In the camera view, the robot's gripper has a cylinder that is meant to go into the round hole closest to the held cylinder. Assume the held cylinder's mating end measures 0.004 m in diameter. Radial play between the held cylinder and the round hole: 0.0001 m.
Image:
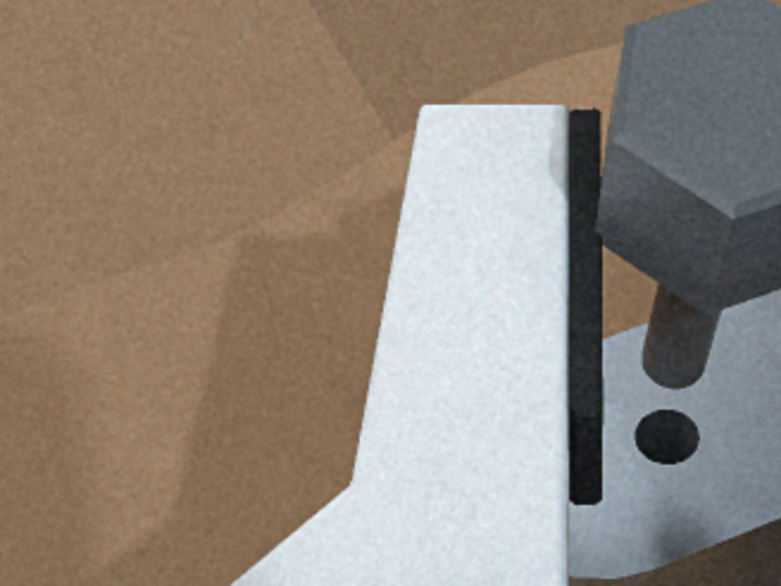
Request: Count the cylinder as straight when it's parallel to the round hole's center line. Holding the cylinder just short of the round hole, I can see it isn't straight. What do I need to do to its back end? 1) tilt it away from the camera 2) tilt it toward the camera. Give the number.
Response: 1
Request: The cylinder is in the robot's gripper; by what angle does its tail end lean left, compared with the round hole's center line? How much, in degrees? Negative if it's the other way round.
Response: -5.7
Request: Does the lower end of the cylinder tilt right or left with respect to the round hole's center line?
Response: Left
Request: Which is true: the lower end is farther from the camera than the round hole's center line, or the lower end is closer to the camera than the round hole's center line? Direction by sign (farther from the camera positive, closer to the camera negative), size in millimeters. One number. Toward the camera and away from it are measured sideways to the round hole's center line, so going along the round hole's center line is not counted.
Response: -1.4
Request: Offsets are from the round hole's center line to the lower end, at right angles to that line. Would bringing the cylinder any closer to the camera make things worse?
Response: Yes
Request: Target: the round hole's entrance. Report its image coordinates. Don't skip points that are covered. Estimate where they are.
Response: (667, 436)
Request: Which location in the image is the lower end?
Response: (673, 360)
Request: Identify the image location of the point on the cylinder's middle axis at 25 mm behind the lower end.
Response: (734, 129)
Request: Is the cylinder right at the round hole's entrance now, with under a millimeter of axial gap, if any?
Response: No
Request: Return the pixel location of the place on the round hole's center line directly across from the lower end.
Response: (672, 341)
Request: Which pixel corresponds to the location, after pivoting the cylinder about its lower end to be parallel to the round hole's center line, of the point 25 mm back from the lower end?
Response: (688, 86)
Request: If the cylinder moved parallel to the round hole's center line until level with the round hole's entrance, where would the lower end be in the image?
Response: (668, 454)
